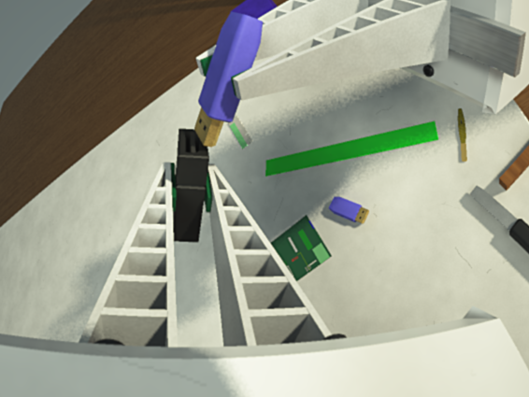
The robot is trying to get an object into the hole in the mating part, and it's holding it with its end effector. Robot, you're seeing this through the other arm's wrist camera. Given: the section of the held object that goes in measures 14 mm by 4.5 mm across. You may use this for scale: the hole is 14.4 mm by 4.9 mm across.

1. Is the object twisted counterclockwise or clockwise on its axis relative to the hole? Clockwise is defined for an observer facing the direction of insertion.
counterclockwise
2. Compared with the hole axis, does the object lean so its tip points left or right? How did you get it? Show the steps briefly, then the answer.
Tip at (205, 138)
30 mm back along its center line: (236, 47)
If it were straight, that would be at (214, 44)
The difference has a component of 22.1 px right
At about 3.49 px/mm, that's 22.1 / 3.49 = 6.3 mm
Its back end leans asin(6.3 / 30) = 12° that way, so its tip points left
Answer: left
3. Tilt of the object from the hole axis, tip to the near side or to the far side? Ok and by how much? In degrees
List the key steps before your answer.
If it were straight, the object would be seen about 63° from end-on
It's seen about 73° from end-on
Its back end leans 73 - 63 = 10° to the far side, so its tip points to the near side
Answer: near side, 10°
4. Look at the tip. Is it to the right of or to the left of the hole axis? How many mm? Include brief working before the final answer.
Tip at (205, 138), hole at (193, 141)
Gap along the axis ≈ 1.1 mm
Pushed straight in, it lands at (204, 141)
Its miss has a component of 11.5 px right
Scale that way ≈ 3.18 px/mm
Offset = 11.5 / 3.18 = 3.6 mm
Answer: right, 3.6 mm
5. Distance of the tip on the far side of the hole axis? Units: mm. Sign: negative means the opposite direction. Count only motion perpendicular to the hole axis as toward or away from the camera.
0.7
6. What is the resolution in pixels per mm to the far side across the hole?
1.5
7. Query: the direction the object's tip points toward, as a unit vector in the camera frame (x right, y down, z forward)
[-0.28, 0.86, 0.43]
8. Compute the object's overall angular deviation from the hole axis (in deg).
15°
